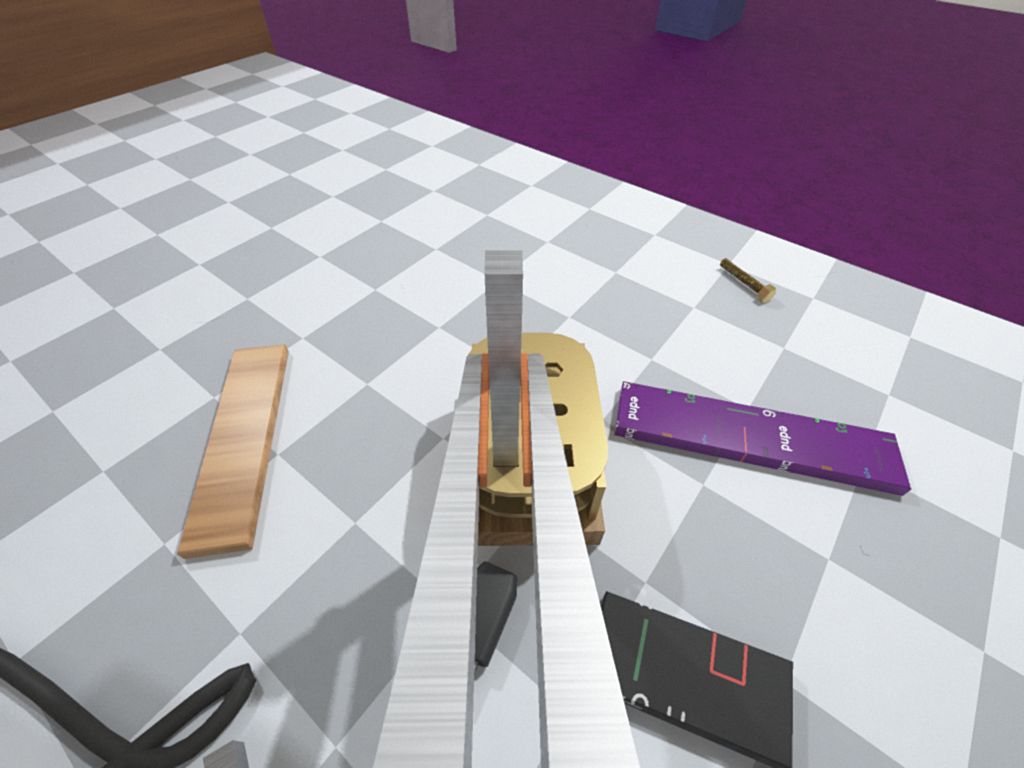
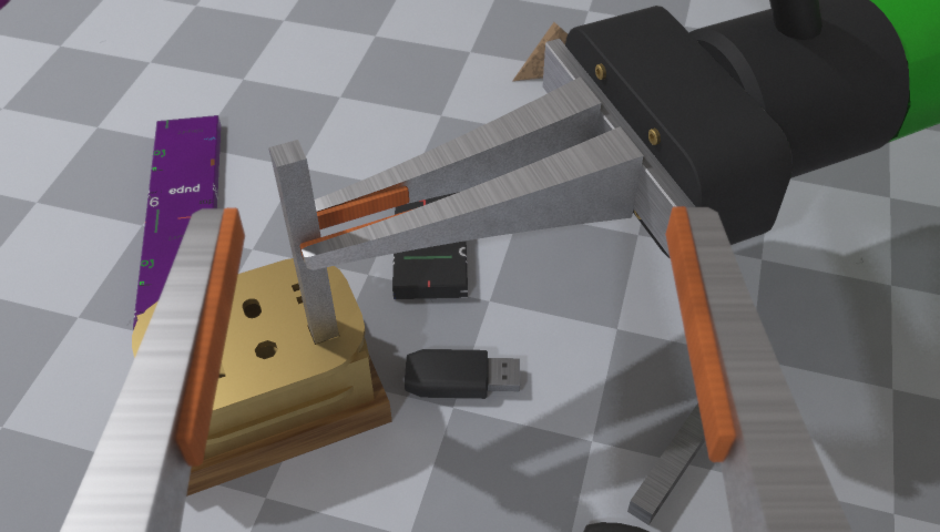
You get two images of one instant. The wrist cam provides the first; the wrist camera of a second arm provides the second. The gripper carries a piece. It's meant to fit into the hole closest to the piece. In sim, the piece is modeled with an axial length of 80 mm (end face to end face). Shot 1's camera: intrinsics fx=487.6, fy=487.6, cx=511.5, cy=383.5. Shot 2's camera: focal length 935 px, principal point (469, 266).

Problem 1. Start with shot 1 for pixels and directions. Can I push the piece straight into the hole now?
Yes. It's lined up and straight, so guide it straight in.

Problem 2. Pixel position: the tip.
(505, 455)

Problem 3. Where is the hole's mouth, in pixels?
(505, 455)

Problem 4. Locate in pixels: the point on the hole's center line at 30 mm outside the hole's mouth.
(505, 402)

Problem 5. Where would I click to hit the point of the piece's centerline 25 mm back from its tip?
(505, 412)

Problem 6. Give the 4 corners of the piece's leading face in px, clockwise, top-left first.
(493, 445), (517, 445), (517, 466), (493, 466)

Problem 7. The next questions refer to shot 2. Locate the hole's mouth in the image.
(323, 330)

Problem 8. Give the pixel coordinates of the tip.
(323, 330)

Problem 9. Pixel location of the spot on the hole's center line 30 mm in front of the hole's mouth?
(311, 273)

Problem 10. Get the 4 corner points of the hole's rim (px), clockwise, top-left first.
(307, 325), (332, 317), (340, 336), (314, 344)

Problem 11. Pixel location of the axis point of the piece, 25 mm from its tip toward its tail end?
(314, 283)

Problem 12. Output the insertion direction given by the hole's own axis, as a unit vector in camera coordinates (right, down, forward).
[0.00, 0.65, 0.76]

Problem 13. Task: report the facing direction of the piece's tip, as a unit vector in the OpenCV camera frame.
[0.00, 0.65, 0.76]

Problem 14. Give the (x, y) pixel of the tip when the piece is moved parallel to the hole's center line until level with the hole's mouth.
(323, 330)

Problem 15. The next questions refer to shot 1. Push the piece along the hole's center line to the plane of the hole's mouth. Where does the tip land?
(505, 455)
